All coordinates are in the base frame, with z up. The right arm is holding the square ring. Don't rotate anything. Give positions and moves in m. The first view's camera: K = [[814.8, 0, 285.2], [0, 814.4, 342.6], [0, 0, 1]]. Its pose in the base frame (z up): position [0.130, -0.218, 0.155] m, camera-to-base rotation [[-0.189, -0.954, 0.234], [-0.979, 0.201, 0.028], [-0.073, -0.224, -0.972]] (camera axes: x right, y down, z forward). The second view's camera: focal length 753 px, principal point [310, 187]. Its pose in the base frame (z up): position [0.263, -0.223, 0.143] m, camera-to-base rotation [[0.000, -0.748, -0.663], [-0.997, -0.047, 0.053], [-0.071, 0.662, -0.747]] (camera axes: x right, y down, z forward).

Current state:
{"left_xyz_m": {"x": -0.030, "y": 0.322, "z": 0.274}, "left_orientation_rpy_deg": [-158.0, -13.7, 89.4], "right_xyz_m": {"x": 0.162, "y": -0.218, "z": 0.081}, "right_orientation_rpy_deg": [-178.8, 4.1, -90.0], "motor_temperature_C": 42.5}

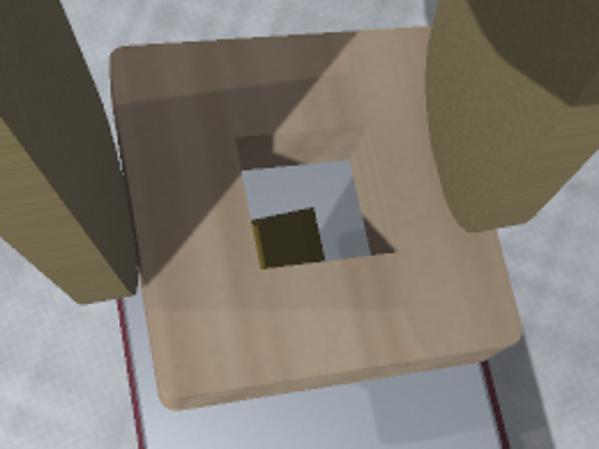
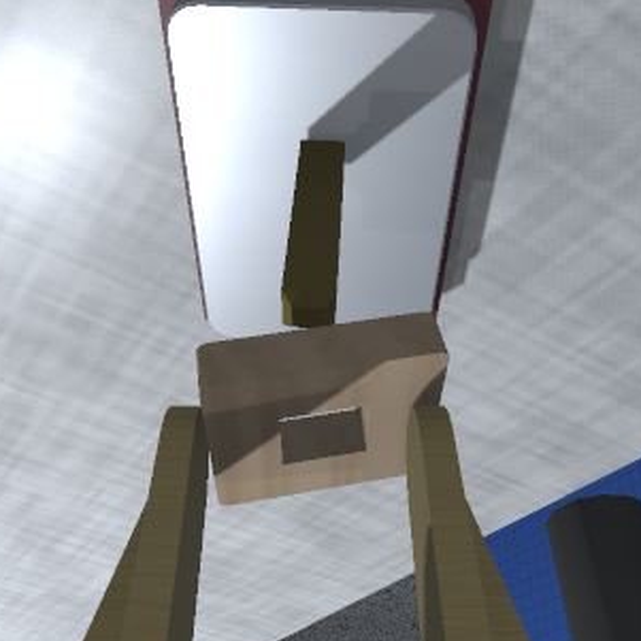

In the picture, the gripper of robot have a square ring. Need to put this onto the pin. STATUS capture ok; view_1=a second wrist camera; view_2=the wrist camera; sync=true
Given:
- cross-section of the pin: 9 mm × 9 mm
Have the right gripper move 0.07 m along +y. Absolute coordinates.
{"x": 0.162, "y": -0.148, "z": 0.081}
